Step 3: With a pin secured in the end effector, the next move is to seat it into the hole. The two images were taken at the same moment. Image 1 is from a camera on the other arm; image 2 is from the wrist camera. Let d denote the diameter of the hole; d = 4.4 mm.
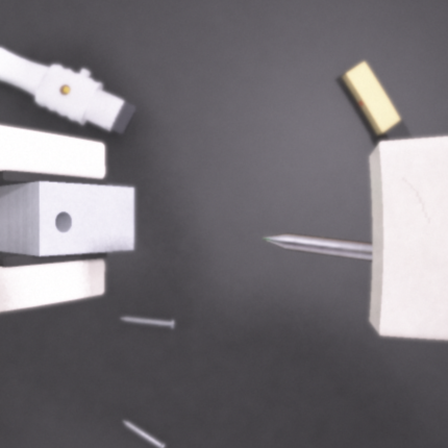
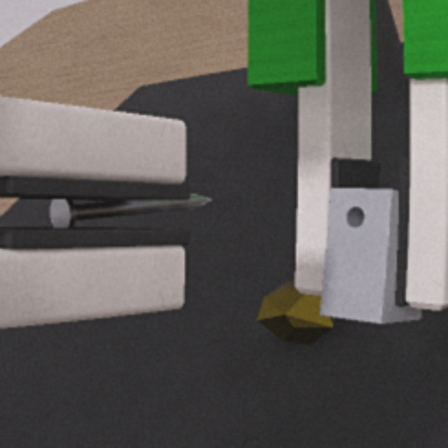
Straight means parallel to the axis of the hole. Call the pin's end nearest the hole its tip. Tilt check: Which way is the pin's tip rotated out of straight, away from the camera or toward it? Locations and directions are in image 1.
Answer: The tip is rotated 9° toward the camera.
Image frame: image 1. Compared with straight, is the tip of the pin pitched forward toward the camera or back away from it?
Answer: The tip is pitched forward toward the camera.
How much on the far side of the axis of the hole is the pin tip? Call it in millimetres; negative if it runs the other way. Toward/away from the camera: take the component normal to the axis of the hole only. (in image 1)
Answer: 0
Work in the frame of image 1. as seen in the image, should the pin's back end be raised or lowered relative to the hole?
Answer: it should be raised.
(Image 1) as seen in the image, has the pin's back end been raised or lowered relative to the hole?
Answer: it's been lowered.
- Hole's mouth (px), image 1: (63, 222)
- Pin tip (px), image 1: (262, 238)
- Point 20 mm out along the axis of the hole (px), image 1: (134, 222)
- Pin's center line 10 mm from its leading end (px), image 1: (333, 247)
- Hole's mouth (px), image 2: (355, 217)
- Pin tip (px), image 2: (210, 199)
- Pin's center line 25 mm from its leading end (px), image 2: (83, 211)
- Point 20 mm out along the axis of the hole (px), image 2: (302, 209)
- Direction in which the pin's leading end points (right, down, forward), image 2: [0.79, -0.06, 0.61]
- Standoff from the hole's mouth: 44 mm
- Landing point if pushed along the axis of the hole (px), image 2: (347, 217)
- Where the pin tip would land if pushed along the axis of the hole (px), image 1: (64, 231)
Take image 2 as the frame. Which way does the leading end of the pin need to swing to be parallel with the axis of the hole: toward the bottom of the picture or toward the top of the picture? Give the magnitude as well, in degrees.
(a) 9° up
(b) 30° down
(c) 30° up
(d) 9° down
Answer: d
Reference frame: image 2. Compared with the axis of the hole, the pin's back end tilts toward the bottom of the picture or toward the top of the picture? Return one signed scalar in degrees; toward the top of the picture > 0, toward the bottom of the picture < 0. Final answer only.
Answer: -9
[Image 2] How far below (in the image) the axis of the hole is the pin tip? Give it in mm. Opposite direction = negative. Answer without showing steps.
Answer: 0
